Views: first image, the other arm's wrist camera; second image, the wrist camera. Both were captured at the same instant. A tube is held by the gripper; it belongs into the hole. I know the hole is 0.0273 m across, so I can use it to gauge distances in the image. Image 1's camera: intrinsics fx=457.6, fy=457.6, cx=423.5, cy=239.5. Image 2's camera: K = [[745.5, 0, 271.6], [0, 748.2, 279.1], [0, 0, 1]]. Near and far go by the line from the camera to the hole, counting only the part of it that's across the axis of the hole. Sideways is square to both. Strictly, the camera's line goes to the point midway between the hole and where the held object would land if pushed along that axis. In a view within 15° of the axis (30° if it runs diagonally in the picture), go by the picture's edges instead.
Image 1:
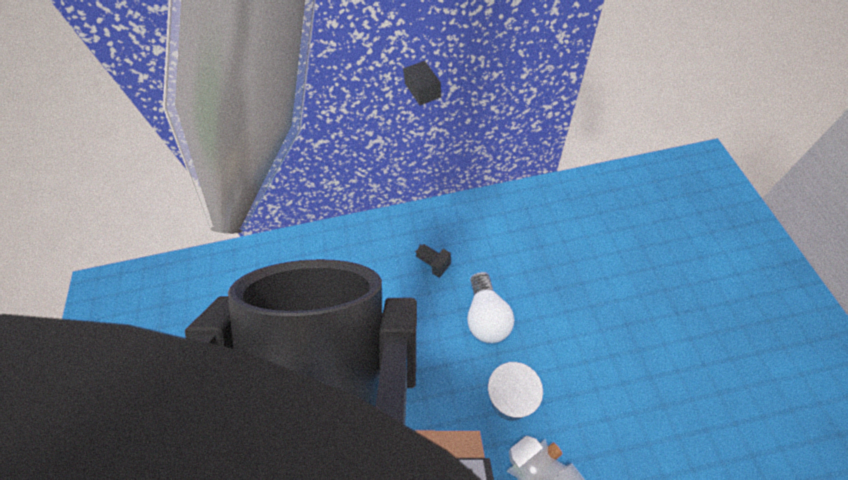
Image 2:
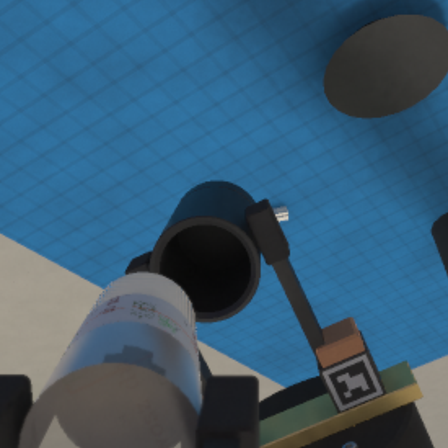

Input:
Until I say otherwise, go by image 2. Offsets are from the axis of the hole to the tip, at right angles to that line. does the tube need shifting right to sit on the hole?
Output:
yes

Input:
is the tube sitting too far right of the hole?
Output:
no

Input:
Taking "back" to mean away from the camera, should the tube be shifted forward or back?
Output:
forward

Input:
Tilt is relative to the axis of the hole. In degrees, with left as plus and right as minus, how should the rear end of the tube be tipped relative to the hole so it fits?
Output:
+3.0°

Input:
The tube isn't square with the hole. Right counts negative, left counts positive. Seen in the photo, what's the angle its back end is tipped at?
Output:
-3.0°

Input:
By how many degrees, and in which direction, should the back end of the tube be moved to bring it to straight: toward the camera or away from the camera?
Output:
9.4°, away from the camera

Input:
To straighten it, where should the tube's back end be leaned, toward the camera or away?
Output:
It should be leaned away from the camera.
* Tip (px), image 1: (226, 230)
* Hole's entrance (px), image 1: (307, 282)
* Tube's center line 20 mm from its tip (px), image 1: (234, 136)
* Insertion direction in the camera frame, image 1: [-0.02, 0.96, 0.28]
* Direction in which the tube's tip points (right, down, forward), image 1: [-0.17, 0.97, 0.20]
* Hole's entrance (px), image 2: (205, 270)
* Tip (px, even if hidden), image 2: (147, 305)
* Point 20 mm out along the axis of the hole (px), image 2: (199, 291)
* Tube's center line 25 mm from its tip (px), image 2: (143, 324)
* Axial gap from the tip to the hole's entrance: 11.7 mm
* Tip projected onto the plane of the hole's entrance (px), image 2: (153, 292)
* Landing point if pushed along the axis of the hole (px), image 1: (231, 280)

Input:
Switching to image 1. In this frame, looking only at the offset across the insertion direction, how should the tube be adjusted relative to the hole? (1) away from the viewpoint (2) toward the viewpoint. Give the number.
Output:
2

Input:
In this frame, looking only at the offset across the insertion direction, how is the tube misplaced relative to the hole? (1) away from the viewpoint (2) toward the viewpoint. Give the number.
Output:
1
